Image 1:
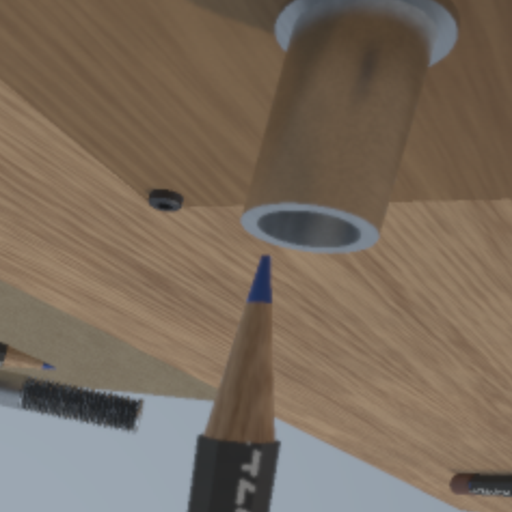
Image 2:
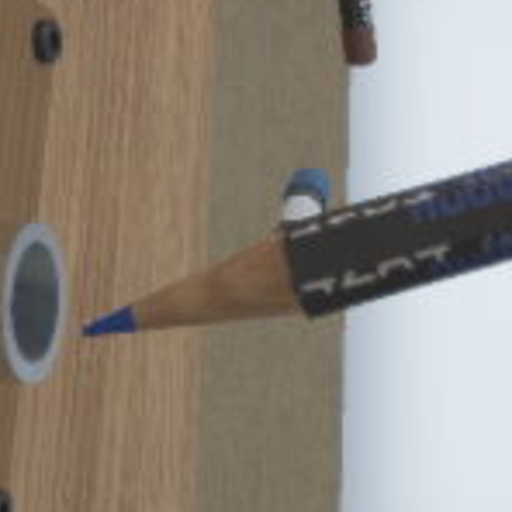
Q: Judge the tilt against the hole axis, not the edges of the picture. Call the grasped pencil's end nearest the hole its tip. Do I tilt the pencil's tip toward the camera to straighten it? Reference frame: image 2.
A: No.
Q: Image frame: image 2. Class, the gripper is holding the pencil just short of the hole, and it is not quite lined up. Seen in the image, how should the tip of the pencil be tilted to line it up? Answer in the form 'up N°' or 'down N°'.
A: up 15°
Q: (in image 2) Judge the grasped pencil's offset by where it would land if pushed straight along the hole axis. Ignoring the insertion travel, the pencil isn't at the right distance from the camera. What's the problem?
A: It's too far from the camera.
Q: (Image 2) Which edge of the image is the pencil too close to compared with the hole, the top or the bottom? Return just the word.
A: bottom
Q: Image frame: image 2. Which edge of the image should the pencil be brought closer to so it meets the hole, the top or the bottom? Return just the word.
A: top
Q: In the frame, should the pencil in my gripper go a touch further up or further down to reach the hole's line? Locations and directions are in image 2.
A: up
